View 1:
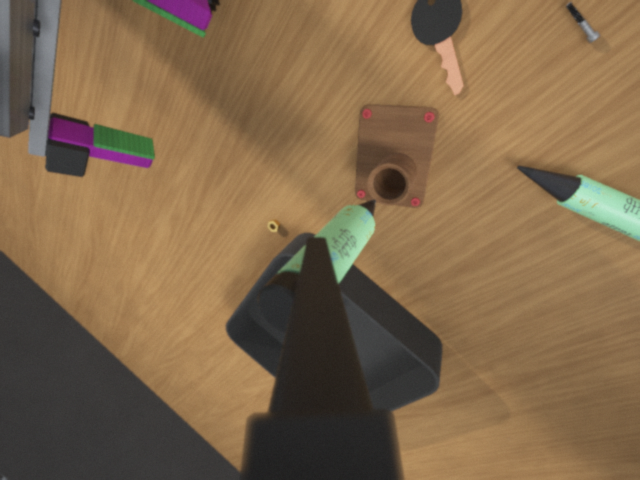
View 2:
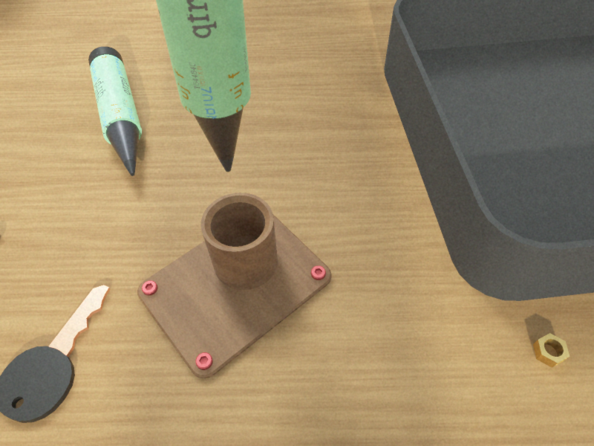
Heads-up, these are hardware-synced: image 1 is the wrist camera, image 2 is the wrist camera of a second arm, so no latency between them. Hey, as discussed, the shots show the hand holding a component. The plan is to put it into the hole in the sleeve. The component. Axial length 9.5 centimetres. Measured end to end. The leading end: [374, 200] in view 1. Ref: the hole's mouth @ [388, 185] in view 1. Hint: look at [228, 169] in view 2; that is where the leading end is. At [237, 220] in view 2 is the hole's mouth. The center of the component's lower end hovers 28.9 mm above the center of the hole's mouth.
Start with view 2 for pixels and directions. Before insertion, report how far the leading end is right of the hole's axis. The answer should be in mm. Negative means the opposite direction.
0

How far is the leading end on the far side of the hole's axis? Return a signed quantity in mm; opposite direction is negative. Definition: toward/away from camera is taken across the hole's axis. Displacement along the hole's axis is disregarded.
-2

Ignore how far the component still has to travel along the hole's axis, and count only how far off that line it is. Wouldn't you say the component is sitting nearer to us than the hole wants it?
Yes

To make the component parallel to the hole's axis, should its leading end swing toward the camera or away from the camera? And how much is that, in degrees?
2° toward
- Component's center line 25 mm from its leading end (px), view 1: [359, 219]
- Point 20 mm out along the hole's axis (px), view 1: [380, 196]
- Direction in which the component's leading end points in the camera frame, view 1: [0.43, -0.45, 0.78]
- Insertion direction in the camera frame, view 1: [0.39, -0.45, 0.80]
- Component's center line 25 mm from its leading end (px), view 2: [218, 108]
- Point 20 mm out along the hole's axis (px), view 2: [229, 185]
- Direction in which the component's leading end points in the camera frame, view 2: [-0.01, 0.57, 0.82]
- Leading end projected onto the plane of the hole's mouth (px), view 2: [239, 223]
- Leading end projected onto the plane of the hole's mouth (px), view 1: [386, 184]

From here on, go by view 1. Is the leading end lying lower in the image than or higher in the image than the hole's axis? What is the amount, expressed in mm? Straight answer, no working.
0 mm

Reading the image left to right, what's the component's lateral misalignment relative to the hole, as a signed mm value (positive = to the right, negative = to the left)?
-2 mm

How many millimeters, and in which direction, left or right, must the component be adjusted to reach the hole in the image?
2 mm, right

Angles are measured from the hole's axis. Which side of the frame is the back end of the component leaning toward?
Left

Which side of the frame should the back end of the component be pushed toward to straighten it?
Right
